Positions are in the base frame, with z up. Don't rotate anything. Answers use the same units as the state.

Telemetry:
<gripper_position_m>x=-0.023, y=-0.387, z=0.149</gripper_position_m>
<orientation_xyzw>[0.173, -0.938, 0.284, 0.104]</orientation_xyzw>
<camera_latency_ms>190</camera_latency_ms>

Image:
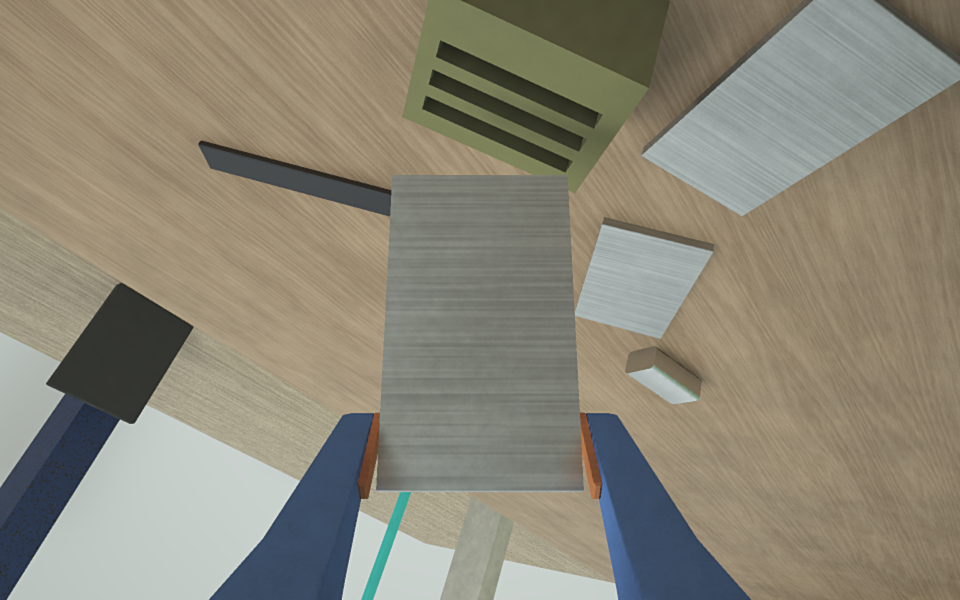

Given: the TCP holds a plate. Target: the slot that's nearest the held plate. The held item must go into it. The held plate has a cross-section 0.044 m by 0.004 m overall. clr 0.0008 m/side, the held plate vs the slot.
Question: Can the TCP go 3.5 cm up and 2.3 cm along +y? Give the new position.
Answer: x=-0.023, y=-0.364, z=0.184
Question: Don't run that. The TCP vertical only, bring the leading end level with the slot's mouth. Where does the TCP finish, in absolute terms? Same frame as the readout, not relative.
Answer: x=-0.023, y=-0.387, z=0.124
